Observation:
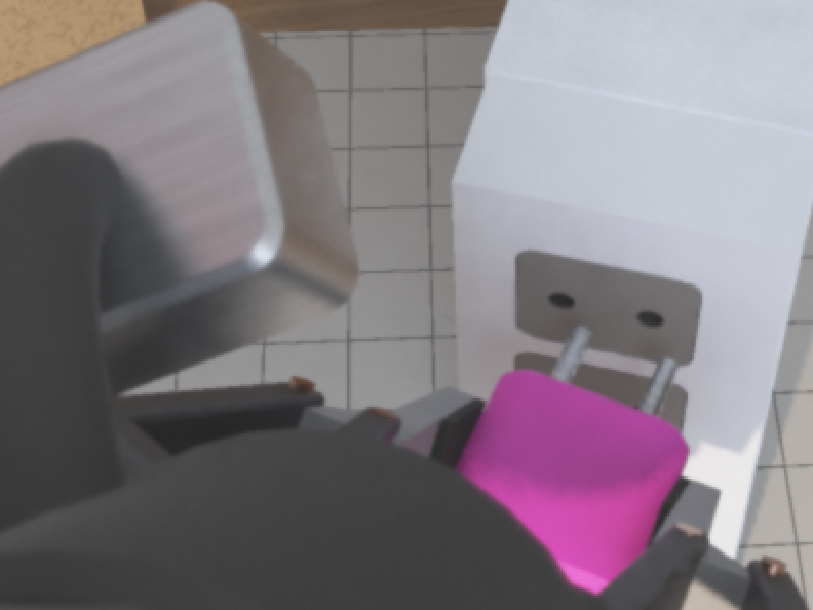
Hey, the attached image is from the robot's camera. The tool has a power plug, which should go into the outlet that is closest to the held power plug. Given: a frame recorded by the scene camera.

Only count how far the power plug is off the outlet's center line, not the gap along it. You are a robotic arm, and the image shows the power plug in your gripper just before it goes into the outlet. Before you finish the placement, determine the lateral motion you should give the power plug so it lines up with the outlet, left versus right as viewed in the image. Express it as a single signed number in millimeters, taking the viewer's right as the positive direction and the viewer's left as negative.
-6.0 mm
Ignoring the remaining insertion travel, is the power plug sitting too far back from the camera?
No.
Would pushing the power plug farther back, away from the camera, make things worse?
No
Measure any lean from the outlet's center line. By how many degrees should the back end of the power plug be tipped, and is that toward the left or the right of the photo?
8°, toward the right.
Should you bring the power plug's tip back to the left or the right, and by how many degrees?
The left, 8°
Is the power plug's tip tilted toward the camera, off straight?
Yes.
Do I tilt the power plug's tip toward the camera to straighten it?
No.
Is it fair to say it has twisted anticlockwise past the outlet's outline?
No
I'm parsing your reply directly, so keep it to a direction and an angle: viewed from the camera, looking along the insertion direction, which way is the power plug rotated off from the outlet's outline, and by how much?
clockwise 3°
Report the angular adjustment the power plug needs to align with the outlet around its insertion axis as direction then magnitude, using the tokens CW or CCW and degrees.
CCW 3
